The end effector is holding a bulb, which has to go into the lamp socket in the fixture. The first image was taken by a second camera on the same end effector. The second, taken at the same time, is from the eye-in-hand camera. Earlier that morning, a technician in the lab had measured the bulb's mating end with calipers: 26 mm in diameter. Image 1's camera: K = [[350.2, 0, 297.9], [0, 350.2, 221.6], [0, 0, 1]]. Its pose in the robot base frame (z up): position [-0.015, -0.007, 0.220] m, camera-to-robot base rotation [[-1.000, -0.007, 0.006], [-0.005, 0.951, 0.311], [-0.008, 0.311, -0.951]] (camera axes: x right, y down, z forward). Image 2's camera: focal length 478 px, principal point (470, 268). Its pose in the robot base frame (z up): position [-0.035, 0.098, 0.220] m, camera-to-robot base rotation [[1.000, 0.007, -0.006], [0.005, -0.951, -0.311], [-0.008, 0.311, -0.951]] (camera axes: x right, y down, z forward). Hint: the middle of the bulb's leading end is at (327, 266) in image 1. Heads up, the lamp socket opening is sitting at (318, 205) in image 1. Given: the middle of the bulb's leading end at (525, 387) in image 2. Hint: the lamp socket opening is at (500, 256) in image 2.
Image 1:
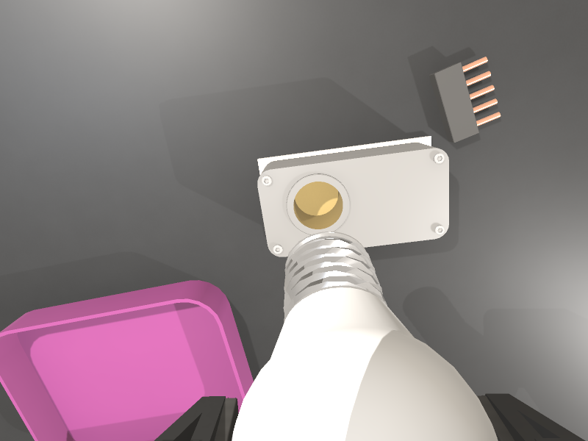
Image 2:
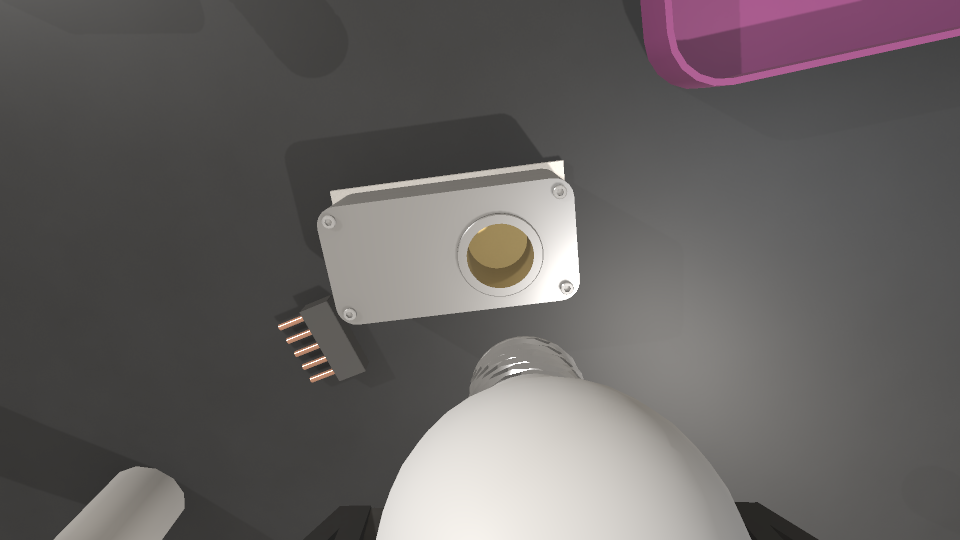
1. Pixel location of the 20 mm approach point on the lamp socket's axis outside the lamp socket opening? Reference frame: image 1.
(320, 216)
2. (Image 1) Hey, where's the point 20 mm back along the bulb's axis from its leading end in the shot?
(335, 313)
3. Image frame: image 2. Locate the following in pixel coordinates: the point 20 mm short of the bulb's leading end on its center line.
(532, 428)
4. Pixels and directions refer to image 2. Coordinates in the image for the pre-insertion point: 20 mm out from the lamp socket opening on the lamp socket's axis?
(503, 272)
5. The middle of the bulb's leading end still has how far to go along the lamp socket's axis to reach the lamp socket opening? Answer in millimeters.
87 mm
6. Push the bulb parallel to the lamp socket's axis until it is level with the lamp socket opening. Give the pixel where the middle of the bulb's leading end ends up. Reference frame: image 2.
(503, 269)
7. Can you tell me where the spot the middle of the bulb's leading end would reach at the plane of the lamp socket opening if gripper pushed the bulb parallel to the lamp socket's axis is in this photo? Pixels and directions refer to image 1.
(315, 196)
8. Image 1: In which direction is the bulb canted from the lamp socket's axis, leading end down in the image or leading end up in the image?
up
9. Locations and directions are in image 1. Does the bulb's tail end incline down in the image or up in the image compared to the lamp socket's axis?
down
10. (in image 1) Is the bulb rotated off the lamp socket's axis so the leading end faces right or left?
left
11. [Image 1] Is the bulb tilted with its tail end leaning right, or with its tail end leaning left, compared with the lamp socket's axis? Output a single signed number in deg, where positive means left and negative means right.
-2
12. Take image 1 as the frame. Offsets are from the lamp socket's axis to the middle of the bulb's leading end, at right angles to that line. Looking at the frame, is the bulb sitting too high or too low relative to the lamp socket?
Too high
